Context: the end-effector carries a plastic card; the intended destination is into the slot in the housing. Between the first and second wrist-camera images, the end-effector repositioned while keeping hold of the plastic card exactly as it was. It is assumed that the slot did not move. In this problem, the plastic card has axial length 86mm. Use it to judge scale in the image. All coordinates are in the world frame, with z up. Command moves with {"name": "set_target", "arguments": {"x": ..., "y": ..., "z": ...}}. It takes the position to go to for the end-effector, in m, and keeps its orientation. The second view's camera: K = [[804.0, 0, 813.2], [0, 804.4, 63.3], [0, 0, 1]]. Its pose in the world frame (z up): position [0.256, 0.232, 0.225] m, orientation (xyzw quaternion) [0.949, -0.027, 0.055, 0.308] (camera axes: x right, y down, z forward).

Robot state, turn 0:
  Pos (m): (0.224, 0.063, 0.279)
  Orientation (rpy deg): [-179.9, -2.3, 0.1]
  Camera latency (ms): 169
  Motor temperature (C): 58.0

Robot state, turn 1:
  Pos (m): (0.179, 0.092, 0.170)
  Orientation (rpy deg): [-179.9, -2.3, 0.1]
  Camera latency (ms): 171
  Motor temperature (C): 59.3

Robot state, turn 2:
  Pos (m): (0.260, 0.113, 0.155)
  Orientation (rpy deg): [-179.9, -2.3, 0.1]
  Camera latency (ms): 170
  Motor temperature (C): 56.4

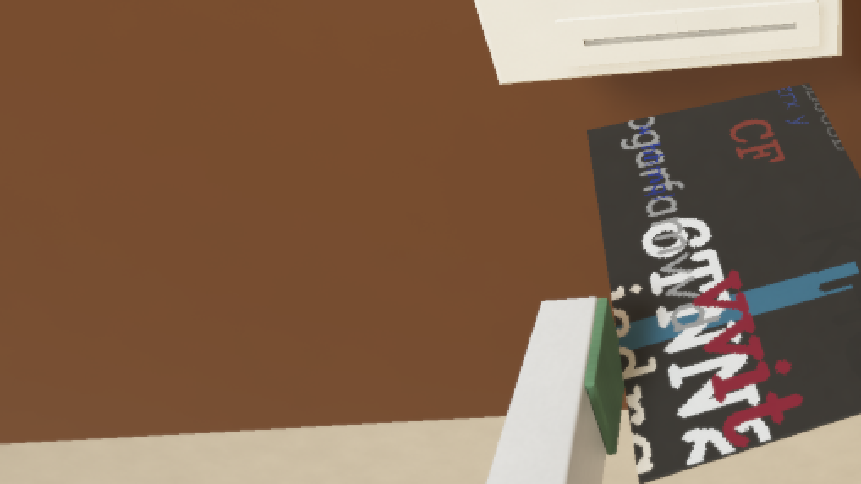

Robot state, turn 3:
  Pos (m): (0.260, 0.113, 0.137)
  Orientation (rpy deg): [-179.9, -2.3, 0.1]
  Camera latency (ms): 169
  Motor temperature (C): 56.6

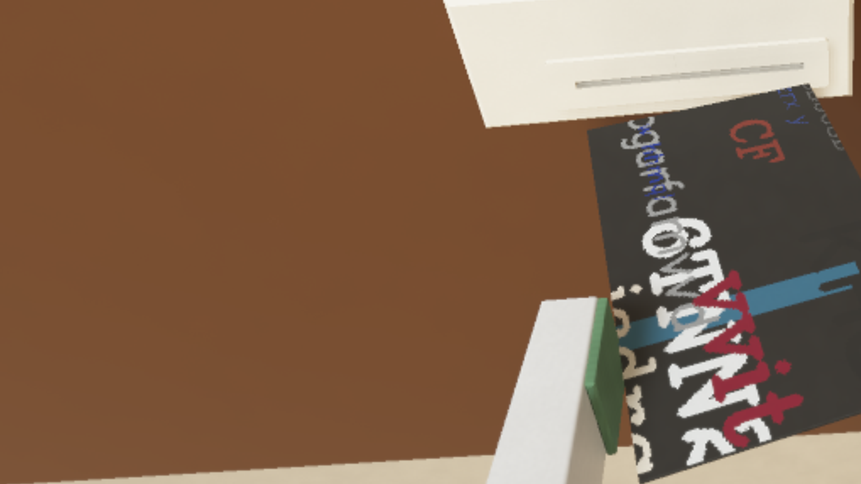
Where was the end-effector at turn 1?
(0.179, 0.092, 0.170)
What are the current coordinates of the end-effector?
(0.260, 0.113, 0.137)
